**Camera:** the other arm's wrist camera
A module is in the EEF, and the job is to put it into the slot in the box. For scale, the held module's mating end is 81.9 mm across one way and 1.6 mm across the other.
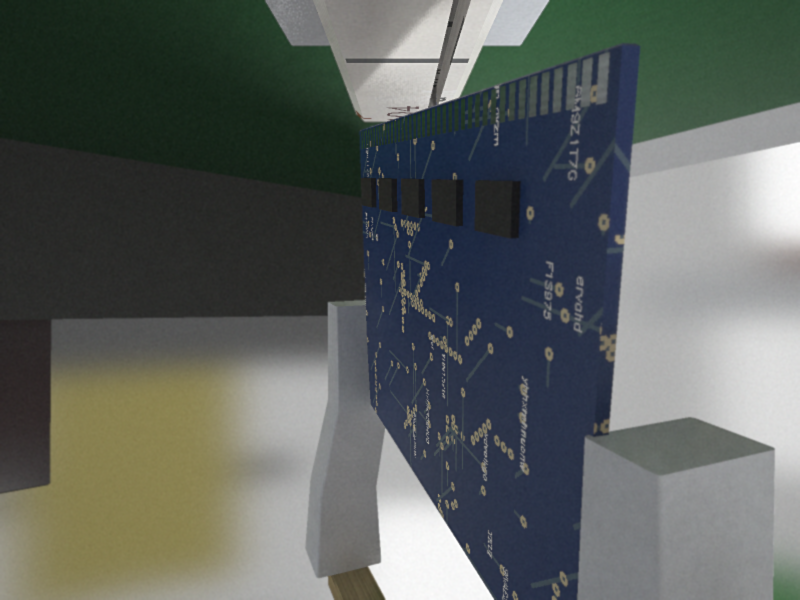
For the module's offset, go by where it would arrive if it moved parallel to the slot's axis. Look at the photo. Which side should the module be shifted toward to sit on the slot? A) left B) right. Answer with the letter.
B
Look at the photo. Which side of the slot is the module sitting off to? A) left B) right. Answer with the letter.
A
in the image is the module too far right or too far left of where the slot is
too far left
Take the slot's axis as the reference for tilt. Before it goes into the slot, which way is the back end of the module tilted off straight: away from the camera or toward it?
The back end is tilted 5.9° away from the camera.
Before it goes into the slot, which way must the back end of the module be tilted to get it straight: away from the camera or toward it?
The back end must be tilted 5.9° toward the camera.
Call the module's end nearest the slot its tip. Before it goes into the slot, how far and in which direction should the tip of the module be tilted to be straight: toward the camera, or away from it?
5.9° away from the camera
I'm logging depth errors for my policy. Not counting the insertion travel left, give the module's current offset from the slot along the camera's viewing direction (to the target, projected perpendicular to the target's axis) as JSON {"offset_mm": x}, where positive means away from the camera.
{"offset_mm": -18}
